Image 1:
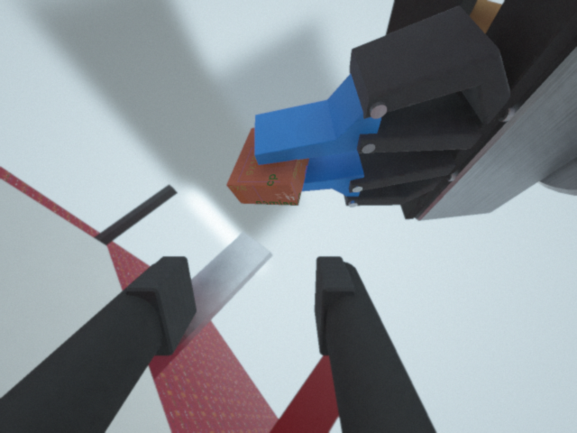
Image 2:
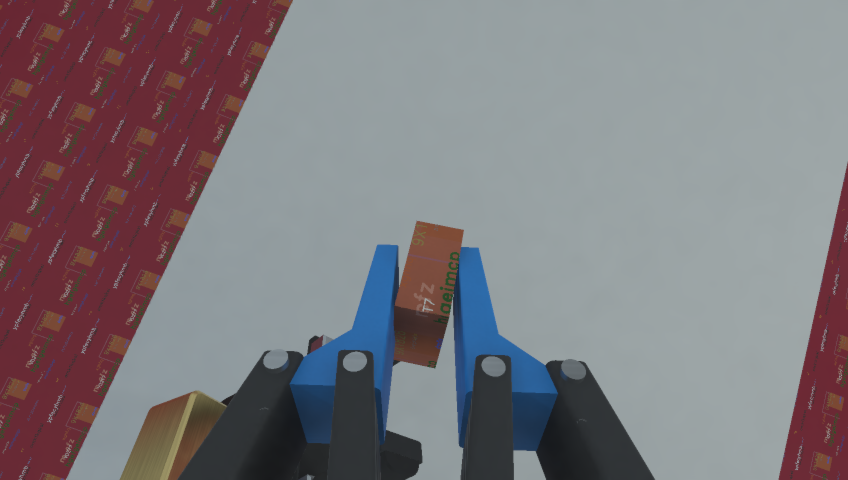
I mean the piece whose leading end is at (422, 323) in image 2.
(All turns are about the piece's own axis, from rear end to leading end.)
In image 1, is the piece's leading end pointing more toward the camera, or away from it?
toward

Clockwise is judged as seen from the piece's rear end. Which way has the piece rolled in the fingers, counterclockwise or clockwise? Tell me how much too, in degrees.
9 degrees clockwise

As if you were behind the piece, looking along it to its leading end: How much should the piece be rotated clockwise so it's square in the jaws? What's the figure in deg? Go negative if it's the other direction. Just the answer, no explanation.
-9

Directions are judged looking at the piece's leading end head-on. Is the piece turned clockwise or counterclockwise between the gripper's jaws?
counterclockwise
